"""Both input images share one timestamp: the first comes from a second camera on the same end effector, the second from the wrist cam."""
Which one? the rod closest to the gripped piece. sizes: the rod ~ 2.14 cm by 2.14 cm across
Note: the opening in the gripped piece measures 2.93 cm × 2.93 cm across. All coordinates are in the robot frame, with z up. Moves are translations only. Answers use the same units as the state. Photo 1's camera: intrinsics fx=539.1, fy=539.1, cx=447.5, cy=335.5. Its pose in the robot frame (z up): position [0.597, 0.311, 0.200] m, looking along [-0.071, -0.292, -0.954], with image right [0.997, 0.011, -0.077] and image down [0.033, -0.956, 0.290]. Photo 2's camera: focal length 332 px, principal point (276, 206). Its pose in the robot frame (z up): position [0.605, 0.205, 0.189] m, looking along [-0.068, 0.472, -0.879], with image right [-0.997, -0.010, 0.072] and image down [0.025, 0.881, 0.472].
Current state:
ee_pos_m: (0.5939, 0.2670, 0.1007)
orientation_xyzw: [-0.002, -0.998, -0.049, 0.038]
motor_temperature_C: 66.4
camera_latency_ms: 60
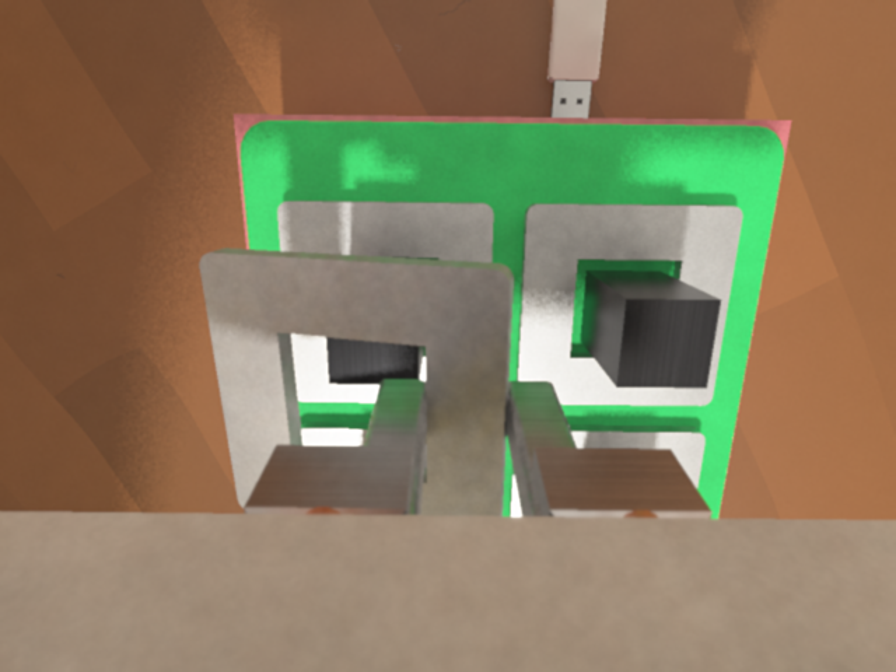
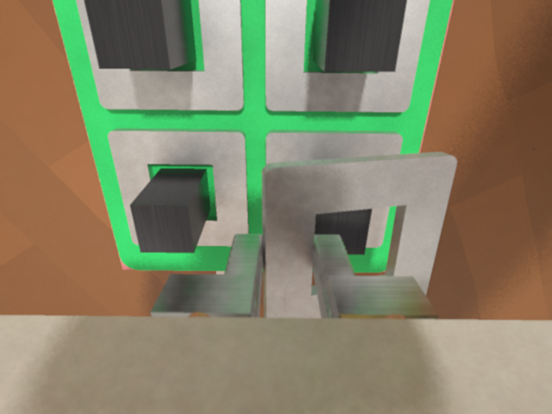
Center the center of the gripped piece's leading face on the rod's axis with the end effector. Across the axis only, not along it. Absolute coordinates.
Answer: (0.5937, 0.2735, 0.1007)
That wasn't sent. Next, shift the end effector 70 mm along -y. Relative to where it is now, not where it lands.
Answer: (0.0000, -0.0700, 0.0000)
